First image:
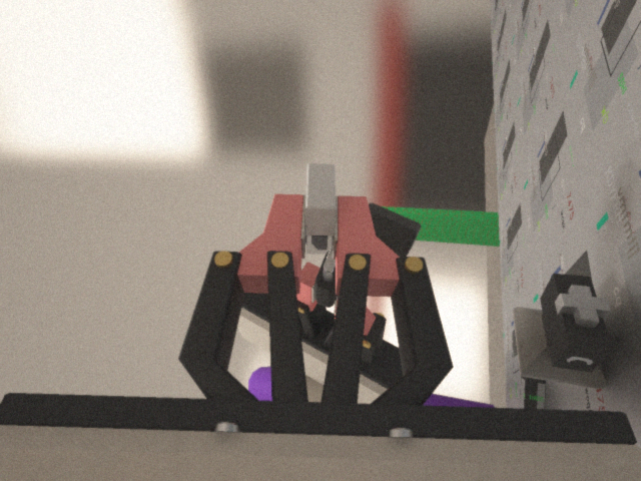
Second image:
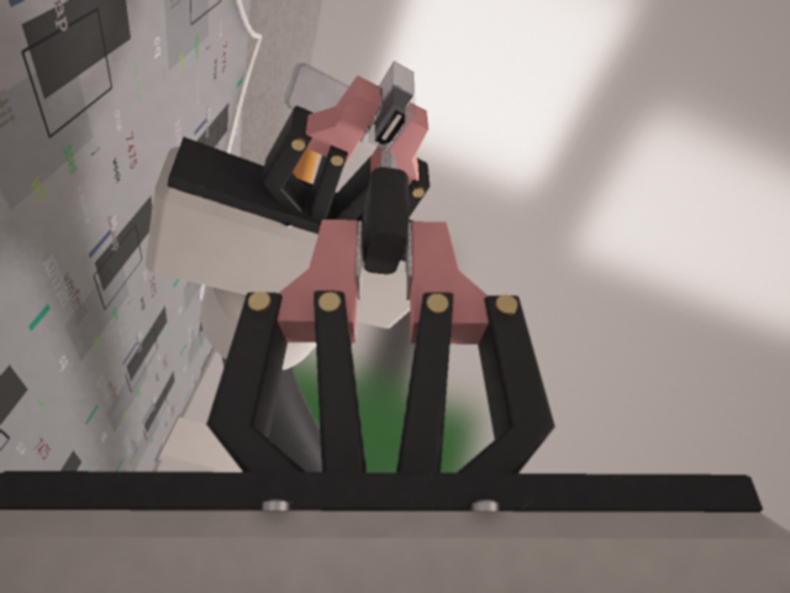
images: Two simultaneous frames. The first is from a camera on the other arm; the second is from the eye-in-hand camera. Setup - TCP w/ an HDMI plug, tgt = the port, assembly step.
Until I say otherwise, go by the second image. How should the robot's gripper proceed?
Roll the HDMI plug 19.0 deg clockwise, as seen from its back end. Shift the HDMI plug 2 mm right and 9 mm farther from the camera. Then guide it straight in.
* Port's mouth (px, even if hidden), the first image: (319, 232)
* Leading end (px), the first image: (332, 258)
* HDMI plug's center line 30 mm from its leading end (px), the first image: (329, 290)
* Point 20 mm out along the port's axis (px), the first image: (318, 261)
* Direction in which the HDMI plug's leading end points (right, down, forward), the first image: [0.01, -0.58, -0.82]
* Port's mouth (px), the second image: (391, 129)
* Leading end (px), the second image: (385, 169)
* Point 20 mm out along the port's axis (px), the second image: (391, 171)
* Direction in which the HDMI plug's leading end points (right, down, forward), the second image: [0.00, -0.86, 0.51]
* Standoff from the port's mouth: 28 mm
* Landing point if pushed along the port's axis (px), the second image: (386, 106)
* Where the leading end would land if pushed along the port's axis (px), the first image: (335, 216)
